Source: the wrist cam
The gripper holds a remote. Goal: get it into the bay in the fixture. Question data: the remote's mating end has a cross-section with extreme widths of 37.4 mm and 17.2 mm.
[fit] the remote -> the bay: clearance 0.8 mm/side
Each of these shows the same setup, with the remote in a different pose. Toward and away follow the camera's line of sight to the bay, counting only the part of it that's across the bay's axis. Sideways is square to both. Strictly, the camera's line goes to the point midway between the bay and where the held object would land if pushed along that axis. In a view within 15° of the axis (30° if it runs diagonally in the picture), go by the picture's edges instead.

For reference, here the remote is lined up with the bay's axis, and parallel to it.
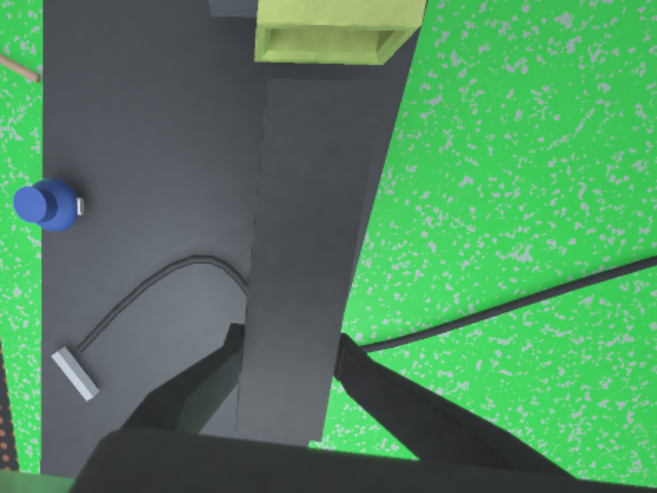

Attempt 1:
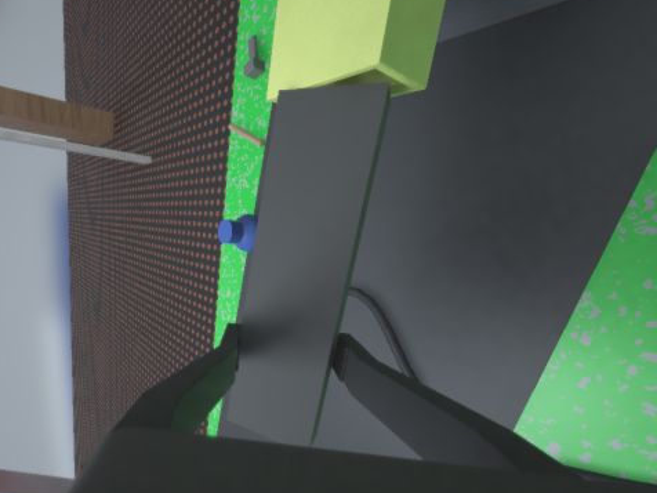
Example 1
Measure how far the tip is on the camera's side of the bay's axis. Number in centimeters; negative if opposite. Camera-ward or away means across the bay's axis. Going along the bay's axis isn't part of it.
0.2
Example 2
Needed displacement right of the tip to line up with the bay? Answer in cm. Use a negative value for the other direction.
0.2
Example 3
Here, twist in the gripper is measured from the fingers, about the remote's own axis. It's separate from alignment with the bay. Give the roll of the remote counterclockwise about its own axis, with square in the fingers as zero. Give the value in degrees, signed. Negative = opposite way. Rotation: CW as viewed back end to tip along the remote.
24
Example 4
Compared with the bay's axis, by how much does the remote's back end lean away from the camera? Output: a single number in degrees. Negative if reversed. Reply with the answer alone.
-3
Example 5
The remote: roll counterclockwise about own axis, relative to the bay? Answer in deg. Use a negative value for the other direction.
-27
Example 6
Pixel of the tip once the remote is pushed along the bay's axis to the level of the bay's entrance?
(334, 93)
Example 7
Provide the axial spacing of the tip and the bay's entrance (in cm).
0.1

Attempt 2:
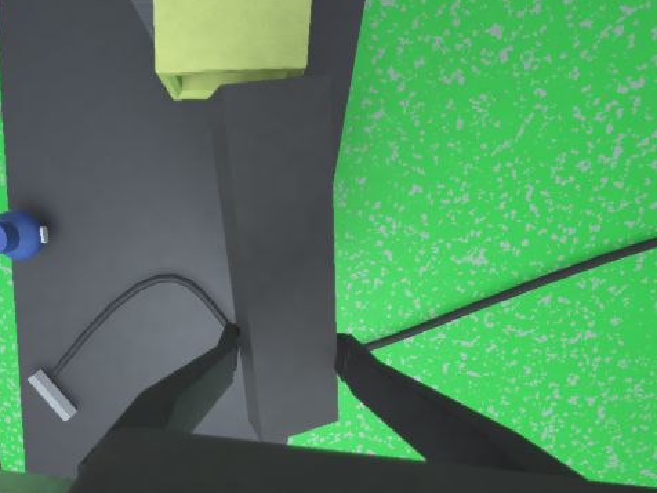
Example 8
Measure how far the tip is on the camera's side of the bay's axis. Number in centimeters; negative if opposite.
0.9
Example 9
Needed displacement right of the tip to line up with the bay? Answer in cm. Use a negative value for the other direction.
-1.2
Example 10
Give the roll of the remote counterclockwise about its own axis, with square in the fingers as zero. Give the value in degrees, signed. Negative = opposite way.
-21
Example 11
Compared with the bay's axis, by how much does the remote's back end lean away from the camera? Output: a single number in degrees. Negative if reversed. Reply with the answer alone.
6
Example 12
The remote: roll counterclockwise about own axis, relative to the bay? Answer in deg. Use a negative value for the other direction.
-20
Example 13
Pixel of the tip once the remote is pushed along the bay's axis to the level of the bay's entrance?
(266, 74)
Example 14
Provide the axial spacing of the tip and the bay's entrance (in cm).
0.4

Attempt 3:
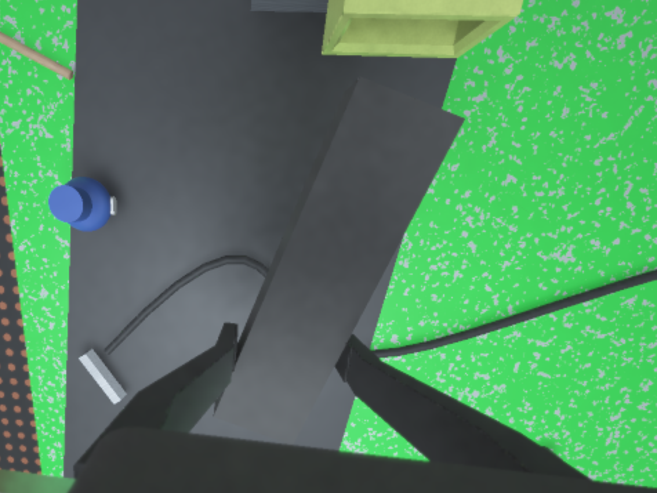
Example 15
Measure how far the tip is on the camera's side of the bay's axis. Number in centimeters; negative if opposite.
-0.4
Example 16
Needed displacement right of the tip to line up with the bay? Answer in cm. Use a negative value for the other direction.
-0.2
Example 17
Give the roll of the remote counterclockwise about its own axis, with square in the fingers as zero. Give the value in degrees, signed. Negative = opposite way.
-2
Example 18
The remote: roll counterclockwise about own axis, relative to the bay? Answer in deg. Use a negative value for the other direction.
-2
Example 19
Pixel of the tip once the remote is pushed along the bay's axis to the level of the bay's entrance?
(412, 42)
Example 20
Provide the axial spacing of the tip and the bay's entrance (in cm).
1.9

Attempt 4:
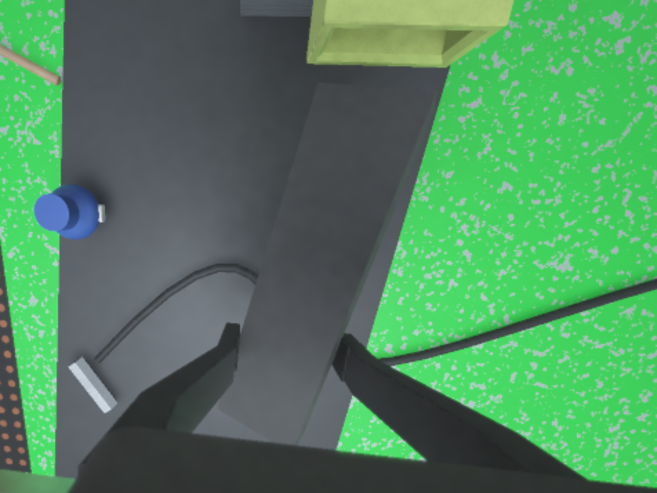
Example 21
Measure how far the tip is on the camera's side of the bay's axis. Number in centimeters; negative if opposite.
-0.8
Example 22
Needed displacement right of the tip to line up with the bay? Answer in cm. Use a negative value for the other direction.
0.2
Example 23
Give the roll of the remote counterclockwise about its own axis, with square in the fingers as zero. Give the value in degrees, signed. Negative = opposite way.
27
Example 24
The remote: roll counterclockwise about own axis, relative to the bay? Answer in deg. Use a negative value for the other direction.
27
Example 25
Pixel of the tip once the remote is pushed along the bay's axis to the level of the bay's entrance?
(381, 59)
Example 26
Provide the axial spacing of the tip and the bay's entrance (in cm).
1.1

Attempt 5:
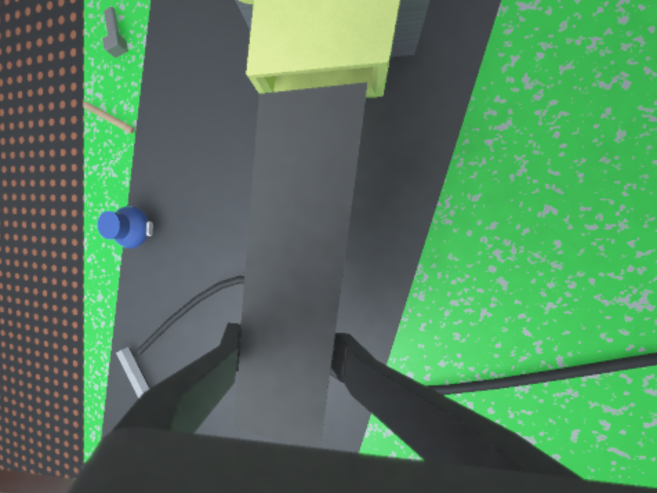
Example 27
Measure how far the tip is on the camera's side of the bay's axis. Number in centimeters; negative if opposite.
0.5
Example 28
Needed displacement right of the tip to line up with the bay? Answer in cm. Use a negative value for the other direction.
0.1
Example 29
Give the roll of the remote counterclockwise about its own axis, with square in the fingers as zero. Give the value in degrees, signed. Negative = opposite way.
17
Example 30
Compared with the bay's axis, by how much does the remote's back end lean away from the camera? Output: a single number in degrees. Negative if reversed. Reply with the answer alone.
-1
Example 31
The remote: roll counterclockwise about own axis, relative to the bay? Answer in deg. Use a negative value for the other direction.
-2
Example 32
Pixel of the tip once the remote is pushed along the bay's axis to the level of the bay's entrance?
(315, 80)
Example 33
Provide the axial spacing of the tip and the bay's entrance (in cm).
0.6

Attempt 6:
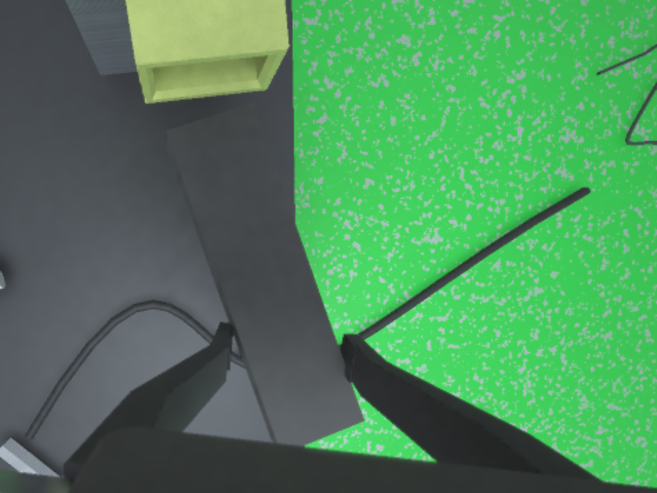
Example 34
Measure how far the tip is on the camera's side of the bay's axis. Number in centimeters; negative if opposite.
-2.2
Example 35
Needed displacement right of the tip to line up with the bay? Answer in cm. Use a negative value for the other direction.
0.3
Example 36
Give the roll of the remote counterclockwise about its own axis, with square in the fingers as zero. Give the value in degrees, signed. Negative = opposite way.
-10
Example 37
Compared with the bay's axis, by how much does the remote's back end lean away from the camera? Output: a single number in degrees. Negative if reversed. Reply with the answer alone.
-7
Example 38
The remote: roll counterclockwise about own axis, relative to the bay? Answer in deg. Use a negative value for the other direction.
-2
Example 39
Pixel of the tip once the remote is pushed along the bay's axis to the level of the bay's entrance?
(205, 105)
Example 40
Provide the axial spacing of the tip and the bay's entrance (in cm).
0.9

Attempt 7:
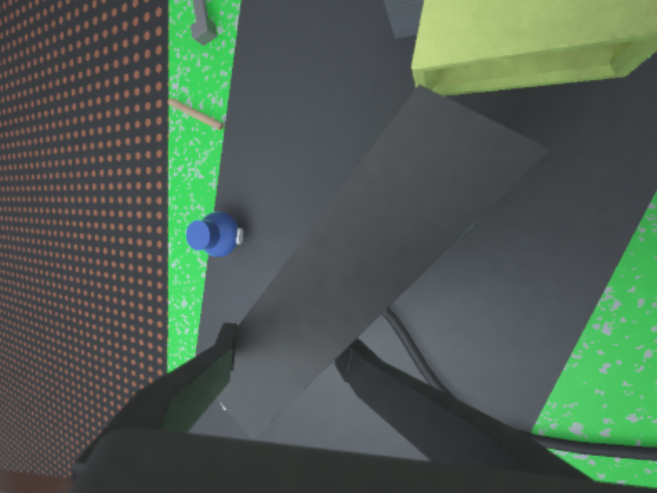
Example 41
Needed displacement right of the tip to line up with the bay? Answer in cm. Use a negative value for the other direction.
0.6
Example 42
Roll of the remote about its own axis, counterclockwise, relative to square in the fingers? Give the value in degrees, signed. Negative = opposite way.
35
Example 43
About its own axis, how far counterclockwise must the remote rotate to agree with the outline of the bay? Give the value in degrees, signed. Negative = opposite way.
-2
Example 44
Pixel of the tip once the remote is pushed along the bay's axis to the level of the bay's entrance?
(490, 74)
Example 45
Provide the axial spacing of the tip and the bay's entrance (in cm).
1.2
